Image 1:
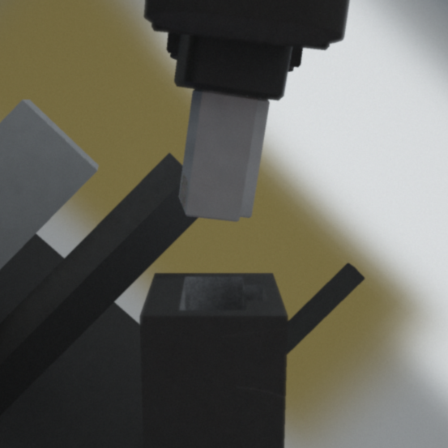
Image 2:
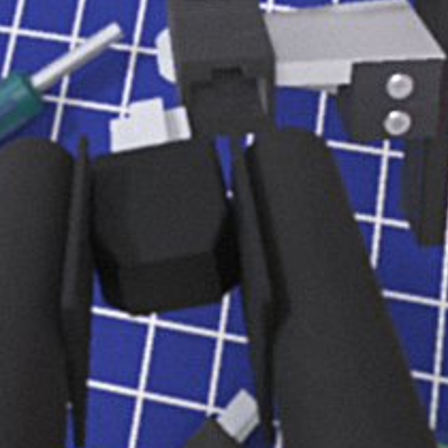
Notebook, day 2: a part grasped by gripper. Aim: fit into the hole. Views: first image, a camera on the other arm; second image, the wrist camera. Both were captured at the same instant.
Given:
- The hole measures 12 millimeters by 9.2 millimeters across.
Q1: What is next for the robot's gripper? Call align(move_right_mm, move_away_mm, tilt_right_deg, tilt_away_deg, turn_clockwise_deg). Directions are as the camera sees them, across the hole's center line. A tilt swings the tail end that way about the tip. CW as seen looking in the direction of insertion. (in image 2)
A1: align(13.0, 0.3, -2, 8, 8)
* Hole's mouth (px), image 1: [213, 292]
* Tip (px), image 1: [206, 209]
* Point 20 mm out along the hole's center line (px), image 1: [213, 109]
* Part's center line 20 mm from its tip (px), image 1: [229, 51]
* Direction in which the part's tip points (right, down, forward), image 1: [-0.14, 0.96, 0.22]
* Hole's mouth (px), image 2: [228, 98]
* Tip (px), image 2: [151, 132]
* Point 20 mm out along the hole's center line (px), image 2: [244, 172]
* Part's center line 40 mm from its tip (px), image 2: [169, 278]
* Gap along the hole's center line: 7.1 mm
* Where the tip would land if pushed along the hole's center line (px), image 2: [149, 107]
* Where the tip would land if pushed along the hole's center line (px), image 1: [206, 262]
